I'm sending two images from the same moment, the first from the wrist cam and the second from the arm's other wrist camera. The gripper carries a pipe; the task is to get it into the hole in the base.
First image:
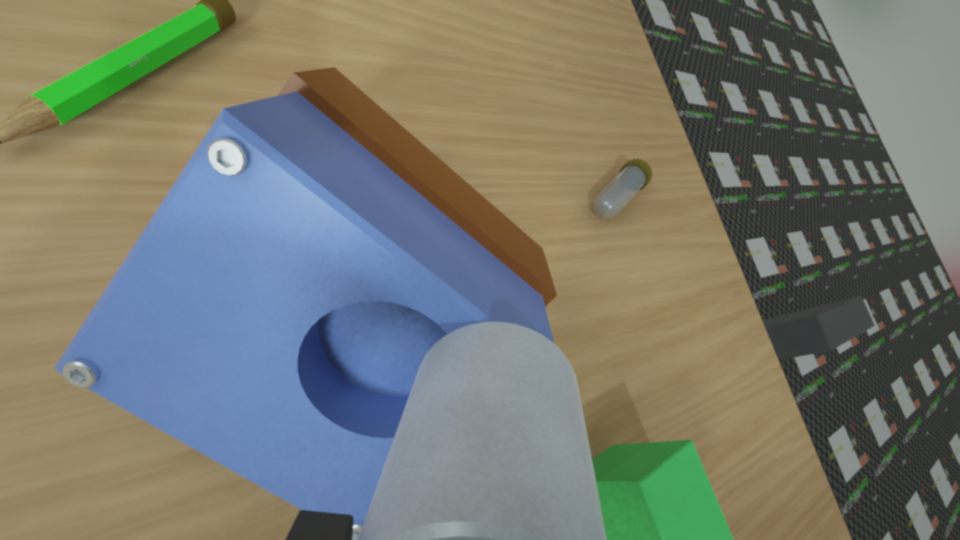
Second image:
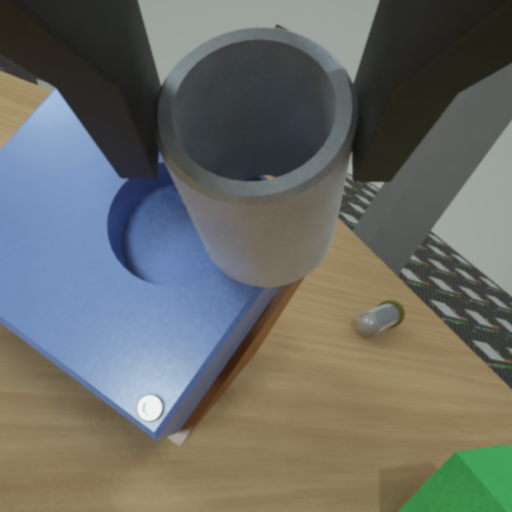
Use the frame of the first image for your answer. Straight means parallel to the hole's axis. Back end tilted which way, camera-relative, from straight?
Toward the camera.
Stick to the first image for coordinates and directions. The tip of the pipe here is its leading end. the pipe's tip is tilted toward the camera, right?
no
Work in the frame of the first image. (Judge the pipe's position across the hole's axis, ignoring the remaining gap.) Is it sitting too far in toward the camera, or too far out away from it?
Too far out away from it
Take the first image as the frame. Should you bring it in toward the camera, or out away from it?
In toward the camera
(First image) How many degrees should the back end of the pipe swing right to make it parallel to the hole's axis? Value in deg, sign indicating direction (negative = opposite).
+5
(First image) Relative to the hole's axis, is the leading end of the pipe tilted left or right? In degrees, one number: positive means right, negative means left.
+5
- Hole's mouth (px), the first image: (380, 374)
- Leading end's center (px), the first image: (496, 395)
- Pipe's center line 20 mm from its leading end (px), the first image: (490, 462)
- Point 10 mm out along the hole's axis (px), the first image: (371, 405)
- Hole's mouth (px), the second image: (173, 221)
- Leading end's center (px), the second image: (267, 222)
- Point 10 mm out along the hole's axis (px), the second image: (167, 207)
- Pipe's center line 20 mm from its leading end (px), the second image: (263, 187)
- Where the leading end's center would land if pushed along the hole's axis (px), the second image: (267, 225)
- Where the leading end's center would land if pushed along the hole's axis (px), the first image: (495, 389)
